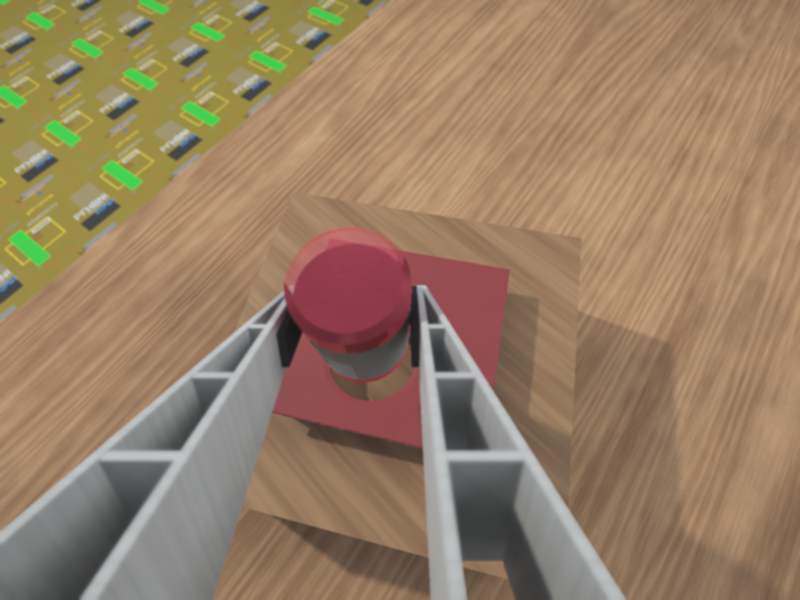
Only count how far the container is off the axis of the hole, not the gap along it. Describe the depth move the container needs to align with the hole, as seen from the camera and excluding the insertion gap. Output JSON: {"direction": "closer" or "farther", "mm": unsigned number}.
{"direction": "farther", "mm": 4}

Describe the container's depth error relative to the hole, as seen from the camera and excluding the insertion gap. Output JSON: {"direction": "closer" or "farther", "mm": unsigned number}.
{"direction": "closer", "mm": 4}

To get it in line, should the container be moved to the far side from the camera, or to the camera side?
To the far side from the camera, 4 mm.

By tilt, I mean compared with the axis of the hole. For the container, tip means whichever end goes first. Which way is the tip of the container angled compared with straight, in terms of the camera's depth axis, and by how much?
Away from the camera, 5°

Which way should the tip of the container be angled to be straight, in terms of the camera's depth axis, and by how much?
Toward the camera, 5°

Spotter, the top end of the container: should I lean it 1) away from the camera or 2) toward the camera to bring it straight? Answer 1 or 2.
1
